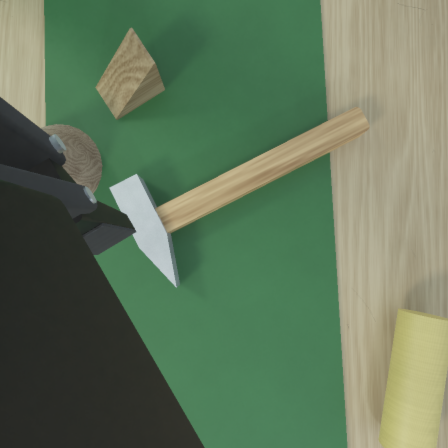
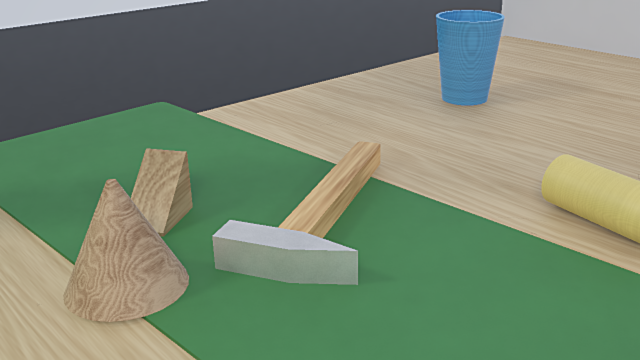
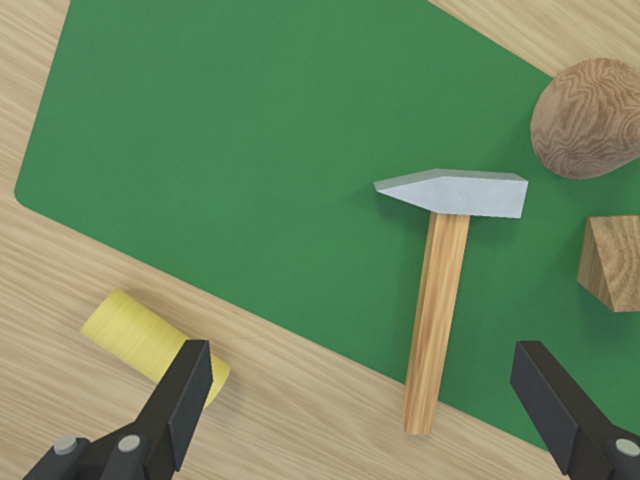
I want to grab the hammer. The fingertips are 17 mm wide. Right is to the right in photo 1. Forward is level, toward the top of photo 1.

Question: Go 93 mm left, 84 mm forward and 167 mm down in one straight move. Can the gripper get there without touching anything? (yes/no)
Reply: no
